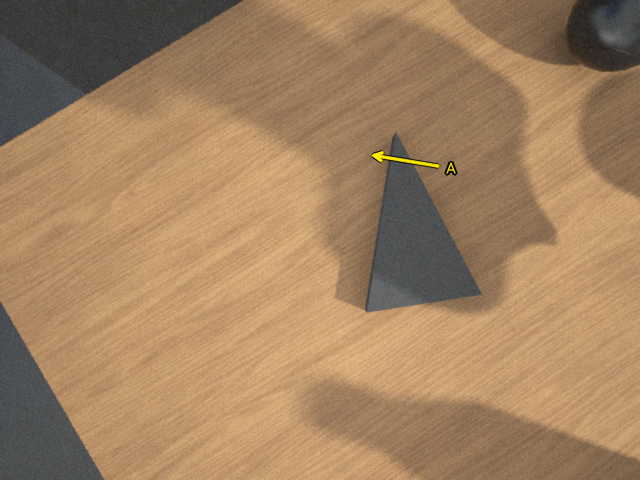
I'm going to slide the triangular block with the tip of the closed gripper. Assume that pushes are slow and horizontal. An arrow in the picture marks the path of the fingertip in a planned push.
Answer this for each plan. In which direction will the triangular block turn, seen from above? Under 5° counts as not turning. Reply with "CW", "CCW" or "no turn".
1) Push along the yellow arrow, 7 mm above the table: CCW
